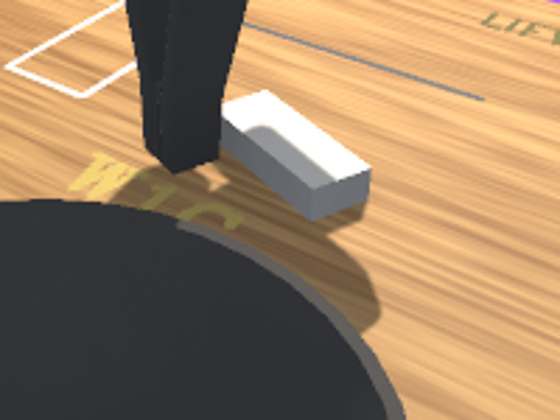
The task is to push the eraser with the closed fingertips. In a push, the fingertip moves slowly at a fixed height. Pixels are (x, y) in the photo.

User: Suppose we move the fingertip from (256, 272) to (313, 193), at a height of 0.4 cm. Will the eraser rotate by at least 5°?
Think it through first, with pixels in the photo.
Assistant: In the photo, it goes mostly up.
The center of mass is at (287, 151). Projected to the push's height, it's at (286, 157).
The push's line passes right of the center of mass.
Pushing up, right of the center of mass, turns it counterclockwise.
Answer: Yes
